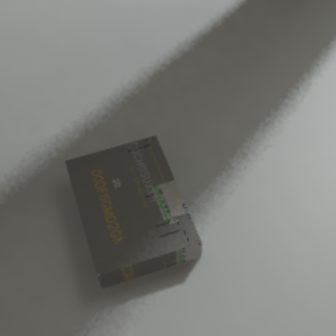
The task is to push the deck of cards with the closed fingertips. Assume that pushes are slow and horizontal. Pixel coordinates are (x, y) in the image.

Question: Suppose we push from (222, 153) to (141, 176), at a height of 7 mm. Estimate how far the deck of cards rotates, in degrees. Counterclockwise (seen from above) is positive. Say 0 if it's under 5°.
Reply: 21
